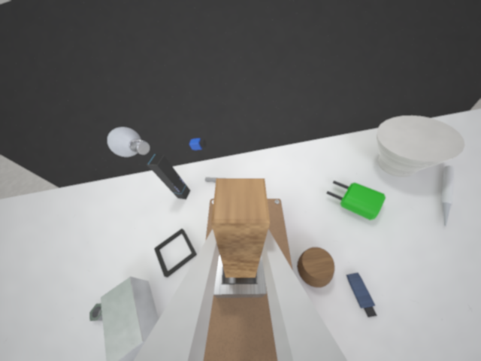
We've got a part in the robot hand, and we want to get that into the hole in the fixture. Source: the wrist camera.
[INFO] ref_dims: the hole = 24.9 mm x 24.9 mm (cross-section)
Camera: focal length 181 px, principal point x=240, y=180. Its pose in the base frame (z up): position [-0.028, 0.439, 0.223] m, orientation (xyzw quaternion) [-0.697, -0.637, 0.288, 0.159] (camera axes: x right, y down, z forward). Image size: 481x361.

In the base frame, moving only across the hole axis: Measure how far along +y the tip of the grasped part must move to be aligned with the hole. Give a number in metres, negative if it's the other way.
-0.0008
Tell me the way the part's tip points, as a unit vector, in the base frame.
[0.05, -0.20, -0.98]
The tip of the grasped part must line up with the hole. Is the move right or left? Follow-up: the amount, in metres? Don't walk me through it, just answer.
left, 0.0008 m
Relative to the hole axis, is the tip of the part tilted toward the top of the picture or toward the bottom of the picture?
down
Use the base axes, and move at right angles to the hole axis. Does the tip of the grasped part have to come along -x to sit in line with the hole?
no
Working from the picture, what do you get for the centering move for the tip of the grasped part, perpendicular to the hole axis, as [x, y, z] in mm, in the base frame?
[1.6, -0.8, 0.2]
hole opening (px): x=239, y=264
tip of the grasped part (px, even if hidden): x=240, y=262
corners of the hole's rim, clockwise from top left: x=224, y=248, x=254, y=248, x=256, y=282, x=222, y=283
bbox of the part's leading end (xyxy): [227, 249, 253, 276]
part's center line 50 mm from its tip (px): x=240, y=236
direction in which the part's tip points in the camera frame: [0.00, 0.64, 0.77]
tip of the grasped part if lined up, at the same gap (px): x=239, y=264
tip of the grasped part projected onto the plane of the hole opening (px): x=240, y=262
